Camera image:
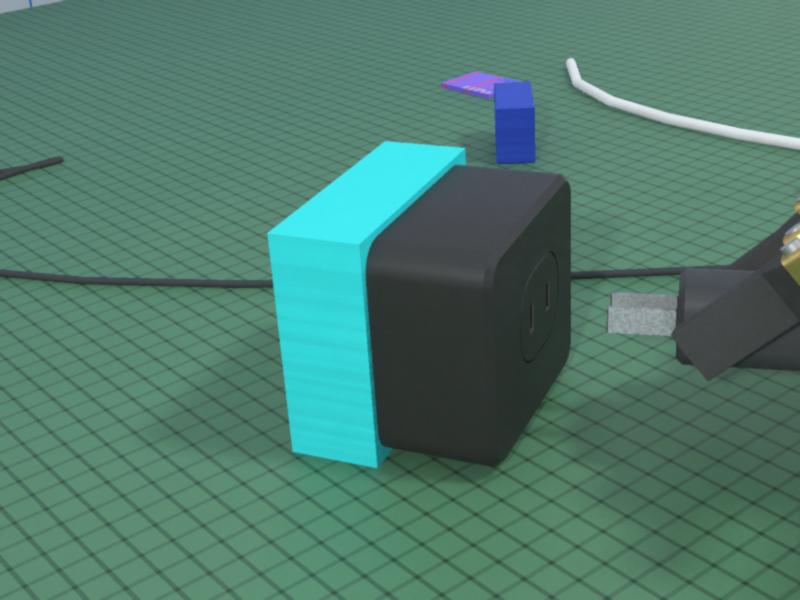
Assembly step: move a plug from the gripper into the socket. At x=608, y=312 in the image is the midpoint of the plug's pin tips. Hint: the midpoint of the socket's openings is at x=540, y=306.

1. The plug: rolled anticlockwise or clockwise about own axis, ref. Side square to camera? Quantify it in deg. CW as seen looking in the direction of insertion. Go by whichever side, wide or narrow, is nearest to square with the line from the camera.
16 degrees anticlockwise
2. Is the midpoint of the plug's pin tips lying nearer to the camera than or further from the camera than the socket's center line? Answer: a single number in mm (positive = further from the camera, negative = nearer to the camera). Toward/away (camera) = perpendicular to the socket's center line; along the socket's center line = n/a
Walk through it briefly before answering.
Tip at x=608, y=312, socket at x=540, y=306
Gap along the axis ≈ 17.7 mm
Pushed straight in, it lands at x=540, y=302
Its miss has a component of 0.5 px nearer to the camera
Scale that way ≈ 1.12 px/mm
Offset = 0.5 / 1.12 = 0.4 mm
So: -0.4
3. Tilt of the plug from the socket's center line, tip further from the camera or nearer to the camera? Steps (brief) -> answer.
Tip at x=608, y=312
10 mm back along its center line: x=650, y=314
If it were straight, that would be at x=648, y=317
The difference has a component of 1.4 px further from the camera
At about 0.83 px/mm, that's 1.4 / 0.83 = 1.7 mm
Its back end leans asin(1.7 / 10) = 10° that way, so its tip points nearer to the camera
So: Nearer
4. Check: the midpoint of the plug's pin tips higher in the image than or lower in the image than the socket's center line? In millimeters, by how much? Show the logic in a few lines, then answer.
Tip at x=608, y=312, socket at x=540, y=306
Gap along the axis ≈ 17.7 mm
Pushed straight in, it lands at x=540, y=302
Its miss has a component of 3.9 px toward the top of the picture
Scale that way ≈ 3.97 px/mm
Offset = 3.9 / 3.97 = 1.0 mm
So: 1.0 mm higher
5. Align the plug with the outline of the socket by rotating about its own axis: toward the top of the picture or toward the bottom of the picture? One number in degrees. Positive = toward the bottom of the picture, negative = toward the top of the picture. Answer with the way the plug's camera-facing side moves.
+11
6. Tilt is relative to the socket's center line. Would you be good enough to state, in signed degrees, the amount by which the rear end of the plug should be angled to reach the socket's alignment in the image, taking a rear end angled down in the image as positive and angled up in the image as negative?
+5°
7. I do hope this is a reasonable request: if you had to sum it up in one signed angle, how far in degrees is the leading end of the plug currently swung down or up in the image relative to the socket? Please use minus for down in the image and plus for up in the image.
-5°
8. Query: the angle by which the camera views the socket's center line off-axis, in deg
74
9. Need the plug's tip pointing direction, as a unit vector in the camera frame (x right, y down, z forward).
[-0.97, -0.05, 0.22]
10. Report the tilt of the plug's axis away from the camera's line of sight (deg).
87
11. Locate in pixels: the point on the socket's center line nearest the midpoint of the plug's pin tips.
x=608, y=316
